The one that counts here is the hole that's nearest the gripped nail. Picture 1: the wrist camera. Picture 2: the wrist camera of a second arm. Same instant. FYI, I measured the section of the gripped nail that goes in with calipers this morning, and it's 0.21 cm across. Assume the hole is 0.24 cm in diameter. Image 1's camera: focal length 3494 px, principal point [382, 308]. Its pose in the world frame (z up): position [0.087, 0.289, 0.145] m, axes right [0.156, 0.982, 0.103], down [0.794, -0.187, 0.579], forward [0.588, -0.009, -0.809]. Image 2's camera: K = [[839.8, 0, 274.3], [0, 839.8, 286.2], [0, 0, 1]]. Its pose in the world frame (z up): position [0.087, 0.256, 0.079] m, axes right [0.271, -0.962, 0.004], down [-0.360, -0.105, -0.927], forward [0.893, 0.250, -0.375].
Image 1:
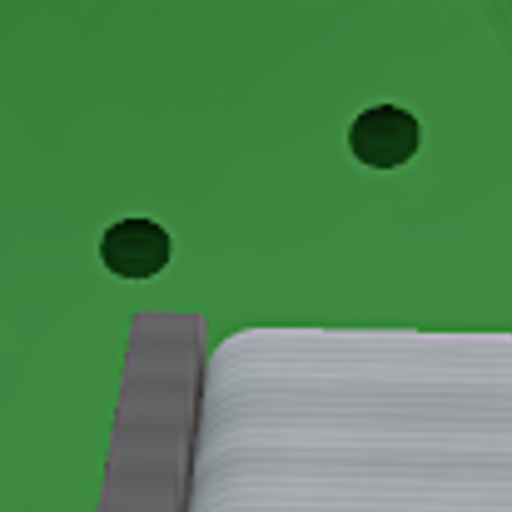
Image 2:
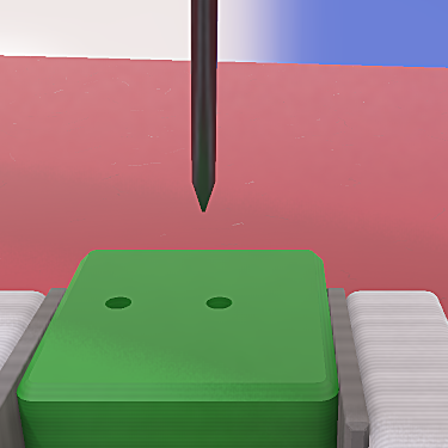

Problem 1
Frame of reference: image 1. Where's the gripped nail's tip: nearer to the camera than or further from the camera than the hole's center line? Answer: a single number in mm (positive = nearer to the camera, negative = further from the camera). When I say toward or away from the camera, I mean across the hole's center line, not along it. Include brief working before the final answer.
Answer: Image 1: tip at [188, 396], hole at [135, 249]
Image 2: tip at [203, 211], hole at [219, 302]
Let g be the gap along the axis, d the offset away from image 1's camera, and s the offset to the right in image 1
s ≈ 1.5 mm
In image 1 it looks 4.7 mm out along the axis: 0.51 g + 0.86 d - 0.01 s = 4.7
In image 2 it looks 8.1 mm out along the axis: 0.89 g + 0.4 d + 0.22 s = 8.1
Solving: g = 8.5 mm, d = 0.4 mm
Answer: -0.4

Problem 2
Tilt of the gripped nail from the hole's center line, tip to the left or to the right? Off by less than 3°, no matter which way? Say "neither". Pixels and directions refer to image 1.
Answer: right

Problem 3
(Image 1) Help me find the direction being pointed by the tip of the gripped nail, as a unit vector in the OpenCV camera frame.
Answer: [0.05, -0.39, 0.92]

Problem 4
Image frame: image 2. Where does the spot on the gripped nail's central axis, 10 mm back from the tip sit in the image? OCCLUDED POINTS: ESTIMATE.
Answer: [203, 106]

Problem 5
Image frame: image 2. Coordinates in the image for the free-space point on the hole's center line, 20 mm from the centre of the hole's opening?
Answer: [212, 83]

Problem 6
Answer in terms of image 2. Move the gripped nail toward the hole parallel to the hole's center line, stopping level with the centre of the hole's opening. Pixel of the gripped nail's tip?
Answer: [207, 298]

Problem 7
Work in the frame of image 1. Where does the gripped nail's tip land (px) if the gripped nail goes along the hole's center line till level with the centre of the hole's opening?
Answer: [180, 256]
